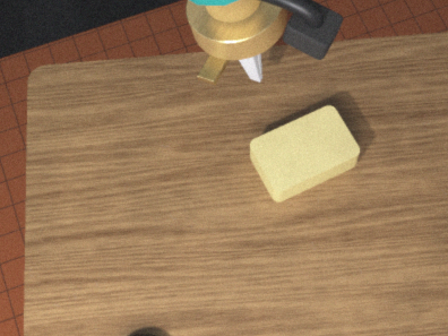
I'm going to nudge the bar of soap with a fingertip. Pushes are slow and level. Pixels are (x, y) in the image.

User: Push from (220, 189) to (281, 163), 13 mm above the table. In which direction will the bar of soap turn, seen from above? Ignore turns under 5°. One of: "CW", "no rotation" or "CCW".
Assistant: no rotation
